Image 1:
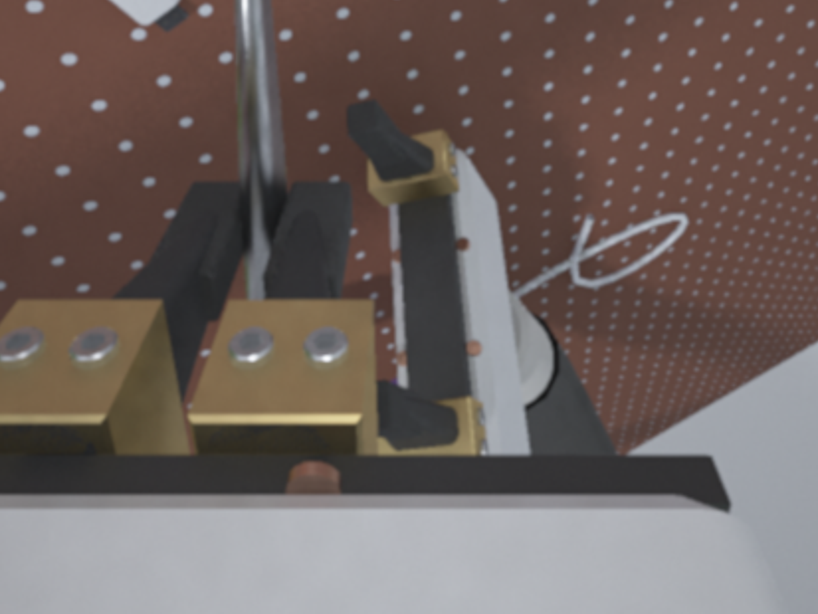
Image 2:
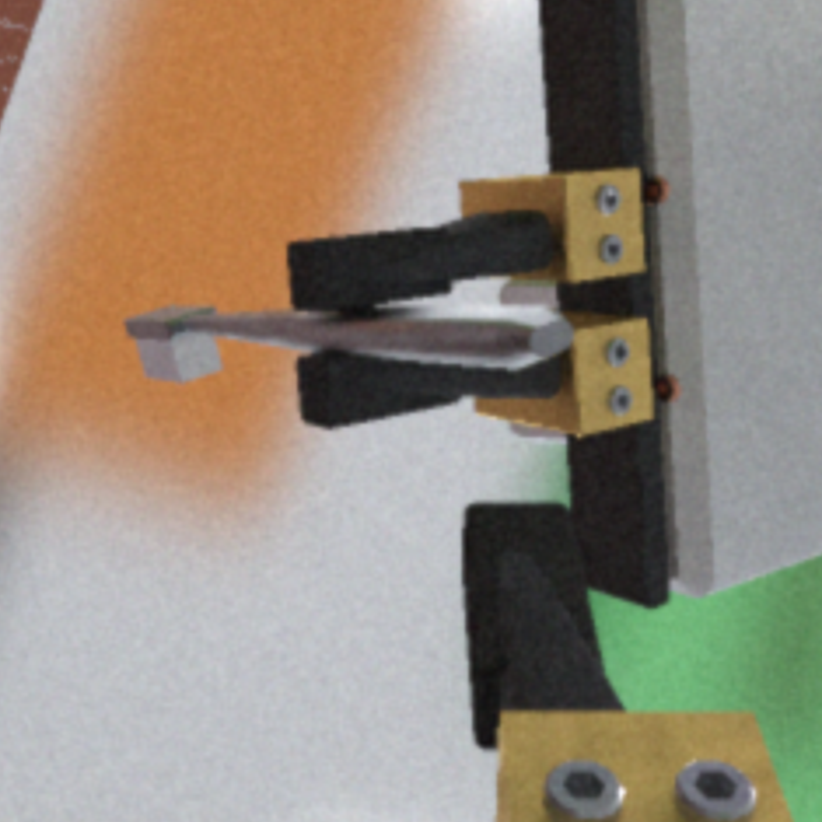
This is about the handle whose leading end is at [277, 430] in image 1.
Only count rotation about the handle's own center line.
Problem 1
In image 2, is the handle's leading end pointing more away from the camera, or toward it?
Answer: toward
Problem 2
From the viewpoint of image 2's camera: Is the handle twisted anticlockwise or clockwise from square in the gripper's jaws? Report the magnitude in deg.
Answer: 9.1° anticlockwise
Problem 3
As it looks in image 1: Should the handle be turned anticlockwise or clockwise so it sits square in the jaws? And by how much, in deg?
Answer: 9.1° anticlockwise
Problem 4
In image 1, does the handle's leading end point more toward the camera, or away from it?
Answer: away
